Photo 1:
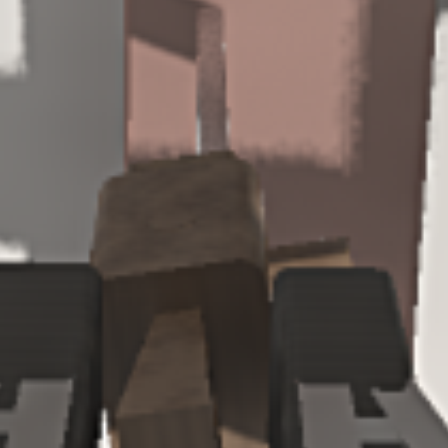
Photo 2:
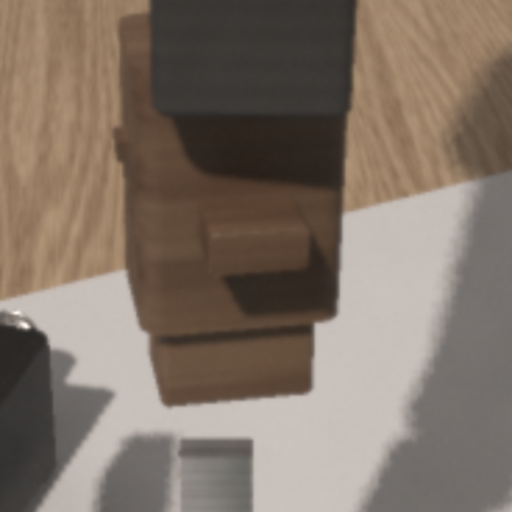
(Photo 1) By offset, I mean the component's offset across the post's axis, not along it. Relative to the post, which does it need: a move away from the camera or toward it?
away
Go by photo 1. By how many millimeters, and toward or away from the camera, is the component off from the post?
1.2 mm toward the camera.
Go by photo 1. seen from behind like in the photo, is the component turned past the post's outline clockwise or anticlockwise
anticlockwise
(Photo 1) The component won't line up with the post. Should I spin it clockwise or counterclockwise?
Spin it 10° clockwise.
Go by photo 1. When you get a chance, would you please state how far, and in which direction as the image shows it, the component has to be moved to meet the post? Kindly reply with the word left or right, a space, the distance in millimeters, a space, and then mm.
right 1.8 mm
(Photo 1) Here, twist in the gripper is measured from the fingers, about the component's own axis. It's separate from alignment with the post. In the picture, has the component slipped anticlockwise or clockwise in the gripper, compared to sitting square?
anticlockwise
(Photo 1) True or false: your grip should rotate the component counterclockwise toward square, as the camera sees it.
False
